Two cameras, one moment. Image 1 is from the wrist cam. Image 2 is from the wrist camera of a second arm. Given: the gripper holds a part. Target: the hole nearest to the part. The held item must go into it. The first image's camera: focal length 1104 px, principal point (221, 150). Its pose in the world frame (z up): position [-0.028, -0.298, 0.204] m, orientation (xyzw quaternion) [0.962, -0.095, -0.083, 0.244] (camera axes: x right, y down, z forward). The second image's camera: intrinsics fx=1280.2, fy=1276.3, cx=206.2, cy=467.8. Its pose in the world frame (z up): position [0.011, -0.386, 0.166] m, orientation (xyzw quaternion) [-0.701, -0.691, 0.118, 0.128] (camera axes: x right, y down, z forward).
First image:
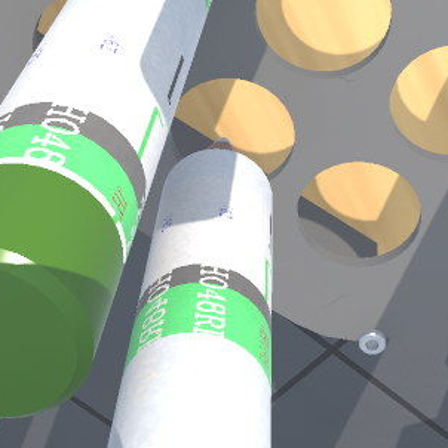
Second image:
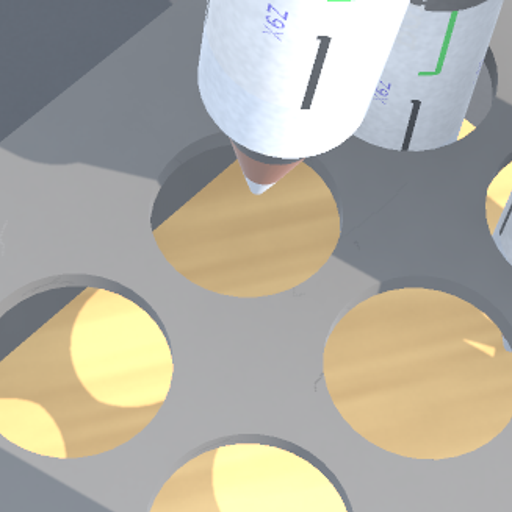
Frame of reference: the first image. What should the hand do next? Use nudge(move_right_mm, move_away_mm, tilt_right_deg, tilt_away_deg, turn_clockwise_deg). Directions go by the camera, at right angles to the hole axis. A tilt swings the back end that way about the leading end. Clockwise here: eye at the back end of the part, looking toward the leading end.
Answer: nudge(1.0, 0.7, -3, 6, 0)
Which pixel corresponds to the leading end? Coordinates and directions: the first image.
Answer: (223, 141)
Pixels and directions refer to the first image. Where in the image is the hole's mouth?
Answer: (231, 135)
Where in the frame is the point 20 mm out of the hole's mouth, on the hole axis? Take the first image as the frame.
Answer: (216, 199)
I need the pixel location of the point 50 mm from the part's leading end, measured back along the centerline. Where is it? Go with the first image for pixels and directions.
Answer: (205, 306)
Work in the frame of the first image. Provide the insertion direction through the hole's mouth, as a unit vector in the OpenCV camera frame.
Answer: [0.11, -0.48, 0.87]
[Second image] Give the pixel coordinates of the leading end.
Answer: (257, 187)
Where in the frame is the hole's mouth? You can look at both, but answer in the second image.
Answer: (246, 211)
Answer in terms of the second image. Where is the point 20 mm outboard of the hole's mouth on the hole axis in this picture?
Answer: (254, 98)
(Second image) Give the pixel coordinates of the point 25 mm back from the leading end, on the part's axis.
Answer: (292, 53)
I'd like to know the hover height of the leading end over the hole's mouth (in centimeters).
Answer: 0.4 cm
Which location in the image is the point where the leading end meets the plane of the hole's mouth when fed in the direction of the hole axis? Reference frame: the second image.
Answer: (255, 206)
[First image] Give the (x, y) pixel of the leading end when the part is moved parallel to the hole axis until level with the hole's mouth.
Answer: (225, 131)
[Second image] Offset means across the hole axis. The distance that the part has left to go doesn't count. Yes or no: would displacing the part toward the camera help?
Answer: Yes
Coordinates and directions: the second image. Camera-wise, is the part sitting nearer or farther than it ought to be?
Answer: farther
